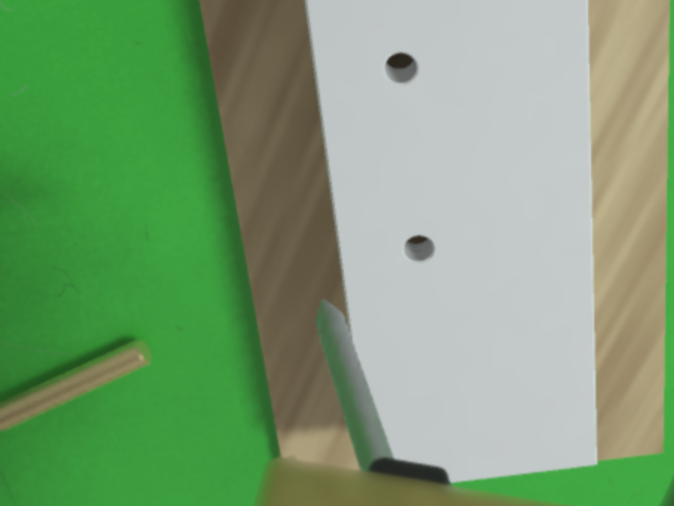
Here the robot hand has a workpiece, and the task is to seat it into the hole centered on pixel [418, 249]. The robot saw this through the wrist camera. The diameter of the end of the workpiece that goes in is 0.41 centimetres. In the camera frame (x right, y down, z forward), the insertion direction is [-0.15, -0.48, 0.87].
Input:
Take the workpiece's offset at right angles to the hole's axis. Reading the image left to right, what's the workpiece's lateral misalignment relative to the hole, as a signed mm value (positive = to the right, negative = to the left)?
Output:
-14.9 mm
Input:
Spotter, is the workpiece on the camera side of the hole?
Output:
Yes
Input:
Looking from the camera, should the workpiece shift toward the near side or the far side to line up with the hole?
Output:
Far side
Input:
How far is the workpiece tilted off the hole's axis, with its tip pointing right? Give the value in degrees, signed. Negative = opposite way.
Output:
-9.6
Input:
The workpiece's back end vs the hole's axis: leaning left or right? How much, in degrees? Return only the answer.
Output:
right, 9.6°
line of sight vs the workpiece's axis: 29.3°
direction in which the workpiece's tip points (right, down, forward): [-0.31, -0.43, 0.85]
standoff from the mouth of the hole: 26.9 mm
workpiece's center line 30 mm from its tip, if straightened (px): (319, 426)
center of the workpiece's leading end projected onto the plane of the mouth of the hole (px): (325, 216)
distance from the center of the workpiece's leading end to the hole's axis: 16.4 mm
